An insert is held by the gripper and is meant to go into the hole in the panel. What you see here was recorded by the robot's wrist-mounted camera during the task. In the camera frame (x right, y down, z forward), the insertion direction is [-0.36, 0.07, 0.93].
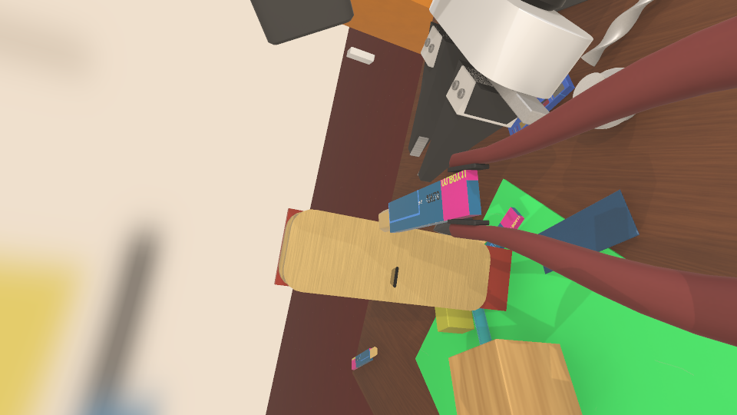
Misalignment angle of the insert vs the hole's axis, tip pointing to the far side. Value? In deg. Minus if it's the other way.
3.0
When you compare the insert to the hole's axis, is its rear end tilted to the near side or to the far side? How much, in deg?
near side, 3.0 deg
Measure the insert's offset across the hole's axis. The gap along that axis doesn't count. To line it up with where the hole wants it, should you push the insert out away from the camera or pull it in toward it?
Push out
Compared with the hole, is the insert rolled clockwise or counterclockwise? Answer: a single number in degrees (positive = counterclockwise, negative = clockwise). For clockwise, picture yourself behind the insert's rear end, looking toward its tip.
10.9
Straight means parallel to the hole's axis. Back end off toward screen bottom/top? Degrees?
Toward screen top, 4.3°
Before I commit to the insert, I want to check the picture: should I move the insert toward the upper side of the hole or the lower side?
Move it toward the lower side in the picture.
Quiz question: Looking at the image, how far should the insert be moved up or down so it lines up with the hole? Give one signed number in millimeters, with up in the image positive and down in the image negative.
-31 mm
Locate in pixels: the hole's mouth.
(394, 276)
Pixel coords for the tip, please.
(381, 221)
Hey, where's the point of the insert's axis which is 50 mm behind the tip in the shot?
(424, 207)
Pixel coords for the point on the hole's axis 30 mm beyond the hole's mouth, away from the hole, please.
(417, 282)
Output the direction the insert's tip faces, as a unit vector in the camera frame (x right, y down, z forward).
[-0.32, 0.15, 0.94]
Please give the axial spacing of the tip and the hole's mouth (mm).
26 mm
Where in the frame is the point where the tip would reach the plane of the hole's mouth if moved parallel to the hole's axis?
(364, 222)
